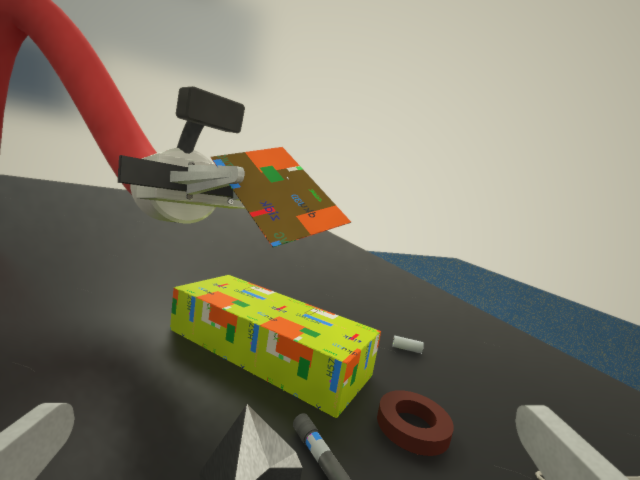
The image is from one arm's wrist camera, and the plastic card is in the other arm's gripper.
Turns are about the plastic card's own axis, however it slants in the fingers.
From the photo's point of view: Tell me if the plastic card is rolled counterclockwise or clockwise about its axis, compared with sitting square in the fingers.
counterclockwise
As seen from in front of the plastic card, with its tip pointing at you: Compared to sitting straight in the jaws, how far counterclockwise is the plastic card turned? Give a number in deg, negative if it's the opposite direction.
20
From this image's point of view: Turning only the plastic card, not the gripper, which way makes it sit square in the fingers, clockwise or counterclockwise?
clockwise
